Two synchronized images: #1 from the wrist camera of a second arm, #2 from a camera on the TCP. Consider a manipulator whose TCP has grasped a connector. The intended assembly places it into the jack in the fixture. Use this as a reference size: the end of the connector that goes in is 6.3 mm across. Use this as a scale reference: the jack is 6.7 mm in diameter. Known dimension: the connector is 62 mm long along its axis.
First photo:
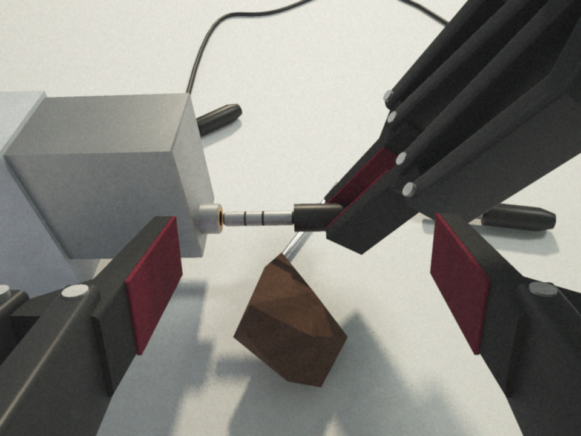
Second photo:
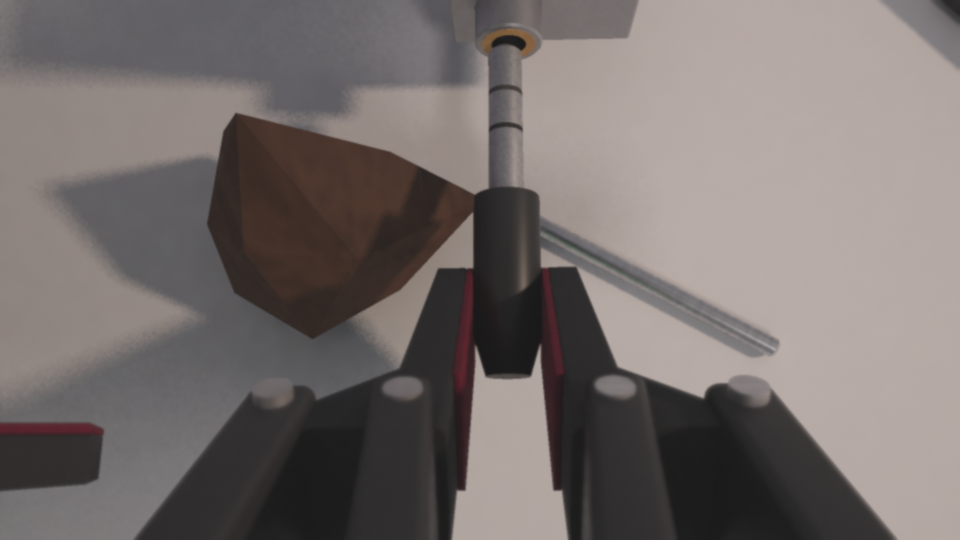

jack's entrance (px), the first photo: (220, 218)
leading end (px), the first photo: (223, 219)
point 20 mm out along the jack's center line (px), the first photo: (267, 217)
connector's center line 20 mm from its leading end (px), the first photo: (270, 218)
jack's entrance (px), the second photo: (508, 44)
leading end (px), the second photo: (504, 50)
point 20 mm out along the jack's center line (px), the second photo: (509, 140)
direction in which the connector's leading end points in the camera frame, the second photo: [0.00, -0.97, 0.25]
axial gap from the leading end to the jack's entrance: 1.5 mm
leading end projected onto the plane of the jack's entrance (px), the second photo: (504, 43)
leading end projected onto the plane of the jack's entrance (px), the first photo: (220, 219)

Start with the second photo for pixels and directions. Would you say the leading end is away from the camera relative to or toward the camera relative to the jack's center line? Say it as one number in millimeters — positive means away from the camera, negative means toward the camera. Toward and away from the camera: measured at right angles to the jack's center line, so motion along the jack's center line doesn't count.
-0.5

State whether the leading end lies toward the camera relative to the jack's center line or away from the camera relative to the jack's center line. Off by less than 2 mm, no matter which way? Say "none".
none

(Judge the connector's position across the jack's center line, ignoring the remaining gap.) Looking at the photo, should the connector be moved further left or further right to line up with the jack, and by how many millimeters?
Further right, 0.8 mm

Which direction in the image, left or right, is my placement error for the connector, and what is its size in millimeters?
Left, 0.8 mm

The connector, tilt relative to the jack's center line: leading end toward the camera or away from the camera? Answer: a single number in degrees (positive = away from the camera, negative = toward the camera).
0

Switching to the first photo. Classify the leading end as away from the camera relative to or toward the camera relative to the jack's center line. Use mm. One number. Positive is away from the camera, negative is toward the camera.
-0.8
